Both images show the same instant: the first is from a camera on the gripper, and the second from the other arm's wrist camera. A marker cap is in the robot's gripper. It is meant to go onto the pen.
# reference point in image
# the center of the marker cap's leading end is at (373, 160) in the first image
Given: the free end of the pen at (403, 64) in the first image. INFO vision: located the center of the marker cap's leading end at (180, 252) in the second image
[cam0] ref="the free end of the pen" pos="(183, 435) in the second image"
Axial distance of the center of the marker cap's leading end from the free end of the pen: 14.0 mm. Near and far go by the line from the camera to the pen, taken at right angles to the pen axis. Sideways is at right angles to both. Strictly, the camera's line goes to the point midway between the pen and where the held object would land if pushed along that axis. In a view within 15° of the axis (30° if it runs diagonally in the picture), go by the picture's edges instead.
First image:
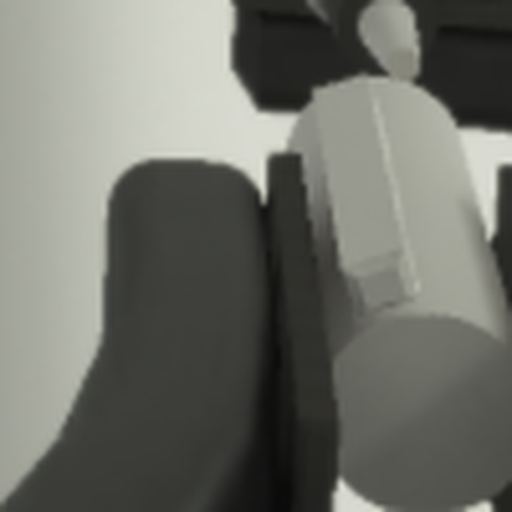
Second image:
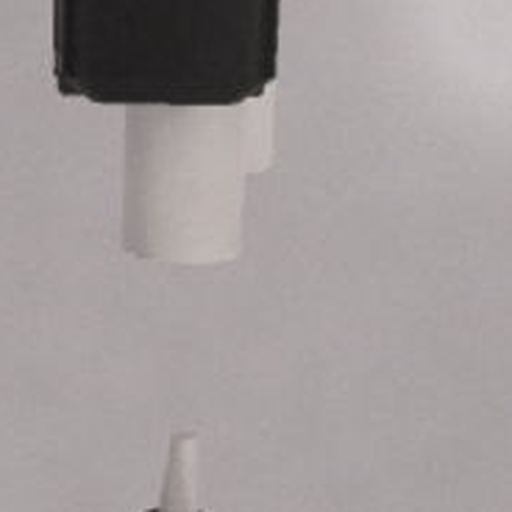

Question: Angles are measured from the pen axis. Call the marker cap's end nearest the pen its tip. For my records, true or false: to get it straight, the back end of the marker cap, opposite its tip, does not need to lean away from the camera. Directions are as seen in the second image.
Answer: True
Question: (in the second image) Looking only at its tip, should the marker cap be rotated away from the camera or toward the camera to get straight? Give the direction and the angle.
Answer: Away from the camera, 3°
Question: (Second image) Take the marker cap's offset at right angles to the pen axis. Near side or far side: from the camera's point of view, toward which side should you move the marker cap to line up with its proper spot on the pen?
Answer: Near side
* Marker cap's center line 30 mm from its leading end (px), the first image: (424, 408)
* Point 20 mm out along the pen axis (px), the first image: (456, 189)
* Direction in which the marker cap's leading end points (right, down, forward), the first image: [0.05, -0.18, 0.98]
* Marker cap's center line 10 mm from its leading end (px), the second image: (185, 124)
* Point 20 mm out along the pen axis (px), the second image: (199, 186)
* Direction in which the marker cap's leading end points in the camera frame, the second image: [-0.01, 0.96, 0.27]
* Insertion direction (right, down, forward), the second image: [-0.02, 0.95, 0.31]
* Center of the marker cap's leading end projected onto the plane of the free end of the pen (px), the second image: (169, 420)
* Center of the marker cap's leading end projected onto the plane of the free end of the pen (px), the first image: (342, 75)
